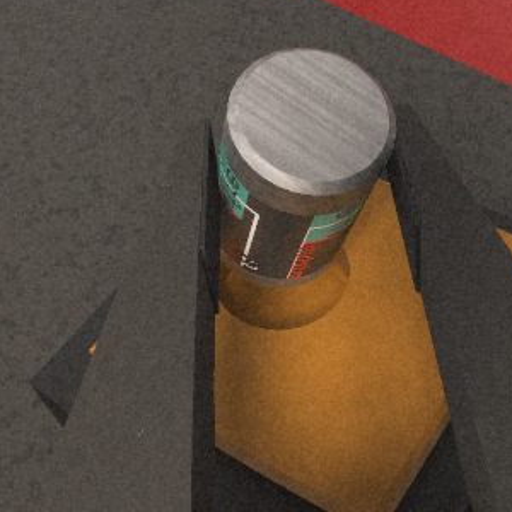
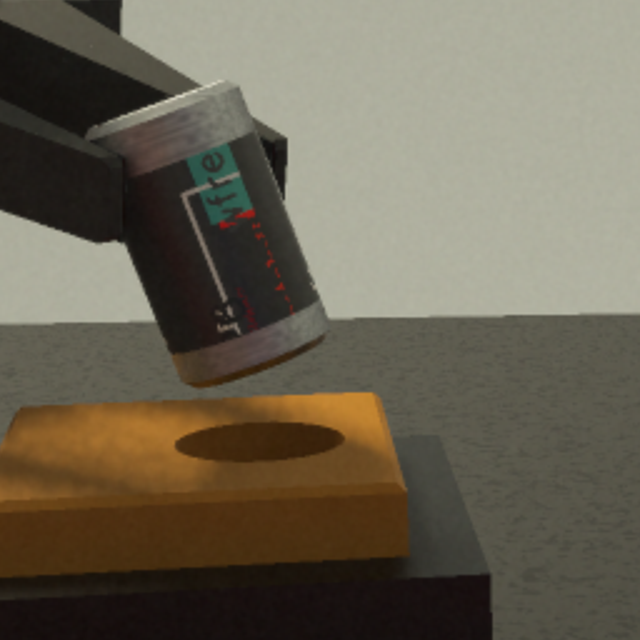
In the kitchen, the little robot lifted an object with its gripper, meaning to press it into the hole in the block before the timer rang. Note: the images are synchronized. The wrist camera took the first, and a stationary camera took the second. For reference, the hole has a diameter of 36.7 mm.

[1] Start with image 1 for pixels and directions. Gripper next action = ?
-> Tilt the object's tail end 11° to the left and 14° further from the camera, pivoting on its lower end. Move the object 1.7 mm nearer to the camera. Then push it straight in.

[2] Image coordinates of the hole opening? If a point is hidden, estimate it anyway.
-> x=280, y=270

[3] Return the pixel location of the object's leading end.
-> x=274, y=227

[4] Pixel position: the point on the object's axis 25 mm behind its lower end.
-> x=289, y=183

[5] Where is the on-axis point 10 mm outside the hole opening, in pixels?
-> x=277, y=249

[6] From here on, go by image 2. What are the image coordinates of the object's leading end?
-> x=259, y=361

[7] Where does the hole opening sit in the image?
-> x=259, y=441

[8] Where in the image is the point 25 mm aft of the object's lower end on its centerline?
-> x=215, y=250

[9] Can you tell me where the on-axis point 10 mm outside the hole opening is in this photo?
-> x=257, y=395

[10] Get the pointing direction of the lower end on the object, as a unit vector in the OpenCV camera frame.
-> [0.32, 0.90, 0.31]

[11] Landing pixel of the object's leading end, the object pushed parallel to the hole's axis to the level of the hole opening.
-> x=264, y=442

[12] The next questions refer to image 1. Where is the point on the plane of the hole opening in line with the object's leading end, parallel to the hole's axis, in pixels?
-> x=280, y=265

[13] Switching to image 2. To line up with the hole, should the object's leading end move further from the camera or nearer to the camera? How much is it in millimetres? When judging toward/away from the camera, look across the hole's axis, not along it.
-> 1.4 mm further
